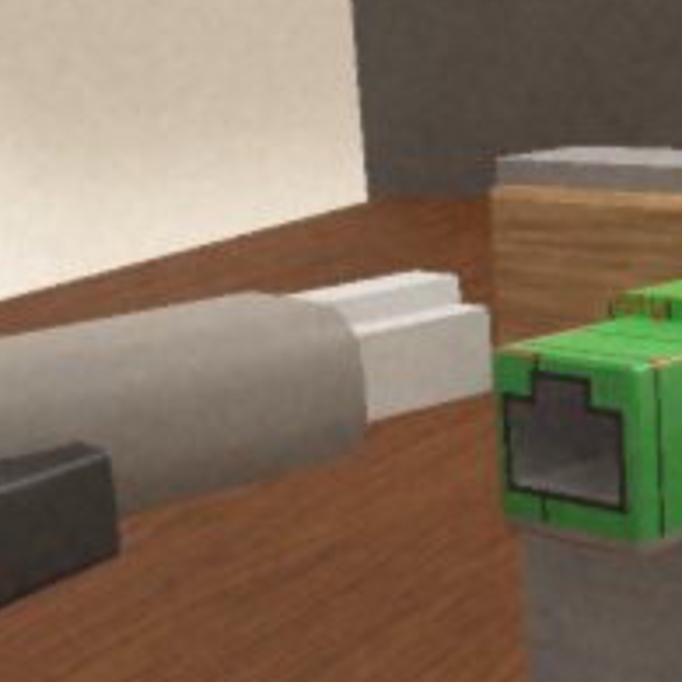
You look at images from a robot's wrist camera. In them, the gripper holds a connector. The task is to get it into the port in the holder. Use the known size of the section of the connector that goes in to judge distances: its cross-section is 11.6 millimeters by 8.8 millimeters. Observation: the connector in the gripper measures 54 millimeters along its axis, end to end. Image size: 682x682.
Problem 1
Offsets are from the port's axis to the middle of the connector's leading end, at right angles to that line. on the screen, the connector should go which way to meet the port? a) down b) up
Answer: a
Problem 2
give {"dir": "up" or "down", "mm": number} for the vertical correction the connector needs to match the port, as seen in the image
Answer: {"dir": "down", "mm": 11.0}
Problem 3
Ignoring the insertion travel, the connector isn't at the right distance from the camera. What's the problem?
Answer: It's too far from the camera.
